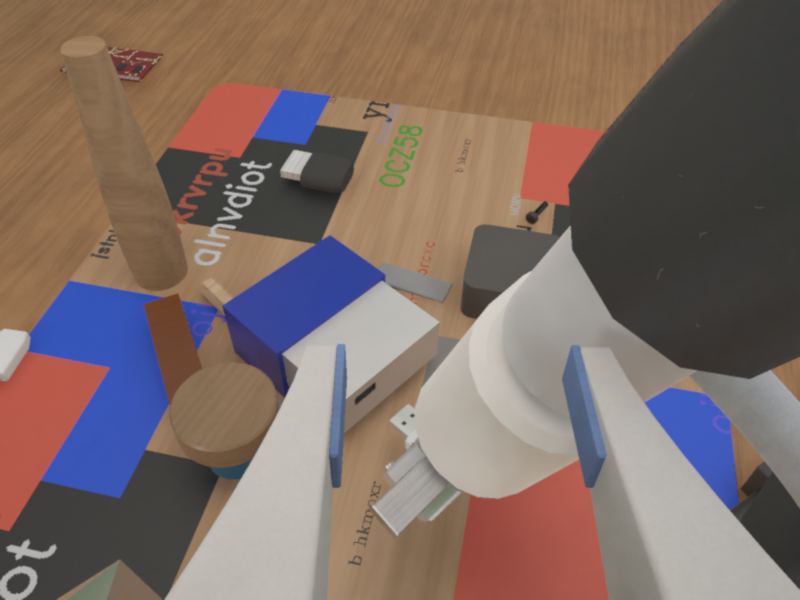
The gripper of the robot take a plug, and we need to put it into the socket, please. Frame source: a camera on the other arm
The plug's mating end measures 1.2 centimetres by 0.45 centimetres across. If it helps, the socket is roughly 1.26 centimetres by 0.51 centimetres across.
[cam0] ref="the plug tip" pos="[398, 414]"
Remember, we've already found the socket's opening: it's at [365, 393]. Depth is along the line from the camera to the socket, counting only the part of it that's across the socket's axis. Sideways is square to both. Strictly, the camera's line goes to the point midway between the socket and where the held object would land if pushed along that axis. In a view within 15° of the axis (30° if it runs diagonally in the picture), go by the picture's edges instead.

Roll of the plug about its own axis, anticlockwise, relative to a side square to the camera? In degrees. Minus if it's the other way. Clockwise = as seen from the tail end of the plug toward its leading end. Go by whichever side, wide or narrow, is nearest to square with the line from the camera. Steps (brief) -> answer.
Across its leading end, its midline runs from [389, 422] to [408, 406]
Square to the camera, that would run from [390, 425] to [407, 403]
So it's rolled about 25° clockwise
=> -25
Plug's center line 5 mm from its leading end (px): [407, 421]
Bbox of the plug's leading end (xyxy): [389, 403, 408, 425]
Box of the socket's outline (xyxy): [354, 382, 375, 405]
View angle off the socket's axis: 65 degrees
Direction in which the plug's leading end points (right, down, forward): [-0.72, -0.52, 0.46]
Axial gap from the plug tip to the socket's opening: 18.8 mm
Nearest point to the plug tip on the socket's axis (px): [395, 418]
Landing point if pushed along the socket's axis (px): [368, 389]
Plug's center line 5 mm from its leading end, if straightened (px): [407, 421]
